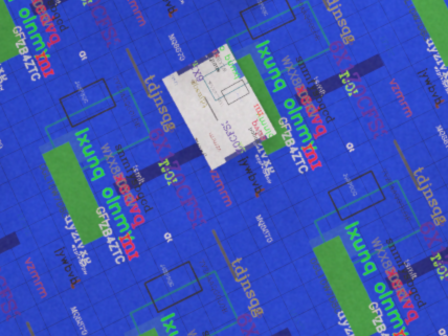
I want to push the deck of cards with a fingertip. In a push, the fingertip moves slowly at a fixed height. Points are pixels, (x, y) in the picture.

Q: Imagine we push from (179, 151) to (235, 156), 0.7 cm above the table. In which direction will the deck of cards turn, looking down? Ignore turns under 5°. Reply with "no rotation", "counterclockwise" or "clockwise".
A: counterclockwise
